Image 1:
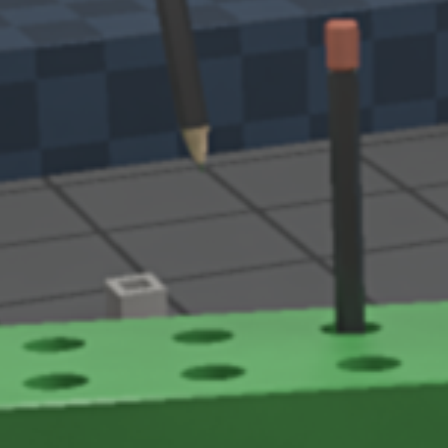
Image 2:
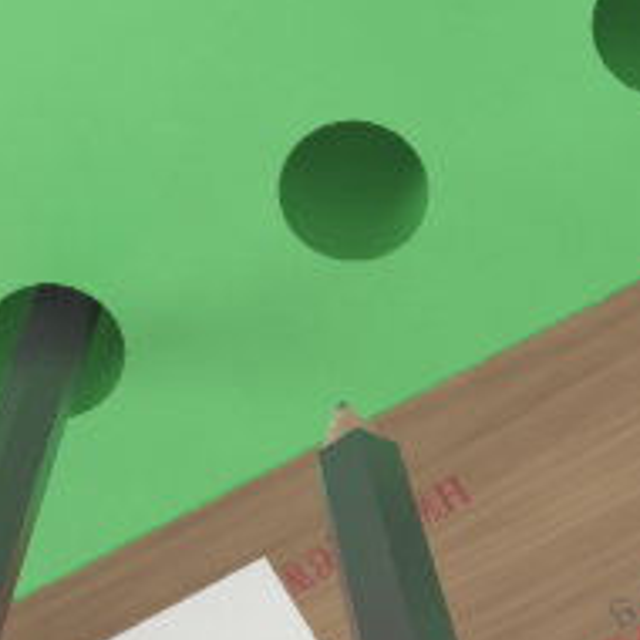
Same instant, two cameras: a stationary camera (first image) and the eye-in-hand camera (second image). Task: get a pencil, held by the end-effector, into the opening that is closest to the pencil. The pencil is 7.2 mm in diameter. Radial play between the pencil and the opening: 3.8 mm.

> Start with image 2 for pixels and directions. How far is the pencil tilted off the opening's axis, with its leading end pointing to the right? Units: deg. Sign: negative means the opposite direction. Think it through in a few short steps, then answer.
Leading end at x=341, y=404
30 mm back along its center line: x=394, y=605
If it were straight, that would be at x=329, y=607
The difference has a component of 64.6 px to the right
At about 14.5 px/mm, that's 64.6 / 14.5 = 4.5 mm
Its rear end leans asin(4.5 / 30) = 9° that way, so its leading end points to the left
Answer: -9
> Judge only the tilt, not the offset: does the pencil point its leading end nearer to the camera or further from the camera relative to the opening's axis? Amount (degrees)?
Further, 1 deg
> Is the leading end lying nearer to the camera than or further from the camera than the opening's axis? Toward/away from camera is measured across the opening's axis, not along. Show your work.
Image 2: leading end at x=341, y=404, opening at x=353, y=191
Image 1: leading end at x=202, y=173, opening at x=203, y=336
Let g be the gap along the axis, d the offset away from image 2's camera, and s the offset to the right in image 2
s ≈ 0.1 mm
In image 2 it looks 17.3 mm out along the axis: 0.37 g + 0.93 d = 17.3
In image 1 it looks 38.2 mm out along the axis: 0.97 g + 0.2 d + 0.12 s = 38.2
Solving: g = 38.7 mm, d = 3.2 mm
Answer: Further
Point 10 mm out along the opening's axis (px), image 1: x=201, y=295
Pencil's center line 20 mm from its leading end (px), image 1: x=187, y=88
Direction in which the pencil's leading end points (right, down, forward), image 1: [0.17, 0.97, 0.18]
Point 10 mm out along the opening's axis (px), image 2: x=351, y=231
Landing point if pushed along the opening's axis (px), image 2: x=352, y=221
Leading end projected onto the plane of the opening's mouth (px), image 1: x=209, y=333
